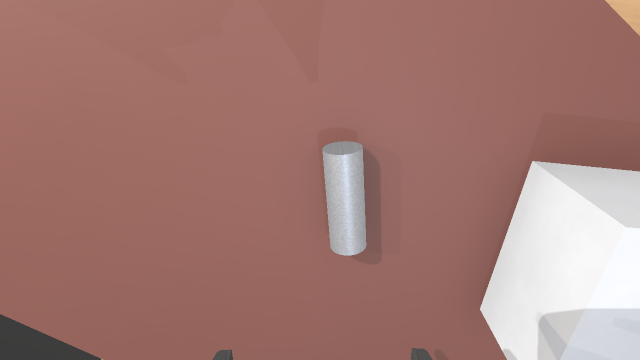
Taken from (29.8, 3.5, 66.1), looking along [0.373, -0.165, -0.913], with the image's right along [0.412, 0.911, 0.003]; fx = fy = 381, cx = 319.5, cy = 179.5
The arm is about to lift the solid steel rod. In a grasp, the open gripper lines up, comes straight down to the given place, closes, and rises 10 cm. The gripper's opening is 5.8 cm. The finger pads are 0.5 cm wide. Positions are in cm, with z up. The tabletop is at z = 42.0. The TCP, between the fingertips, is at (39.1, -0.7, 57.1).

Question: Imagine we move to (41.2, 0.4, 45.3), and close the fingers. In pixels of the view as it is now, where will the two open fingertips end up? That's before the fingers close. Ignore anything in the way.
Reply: (303, 214) and (396, 213)

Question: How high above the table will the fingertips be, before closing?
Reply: 3.3 cm

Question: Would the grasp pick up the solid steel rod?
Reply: No

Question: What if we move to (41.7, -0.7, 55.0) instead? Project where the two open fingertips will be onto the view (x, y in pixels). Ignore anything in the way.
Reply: (275, 353) and (420, 352)

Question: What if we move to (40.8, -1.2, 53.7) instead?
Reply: (256, 318) and (393, 317)

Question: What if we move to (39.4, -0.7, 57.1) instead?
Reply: (236, 359) and (413, 357)

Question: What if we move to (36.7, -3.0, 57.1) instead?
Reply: (127, 324) and (314, 323)
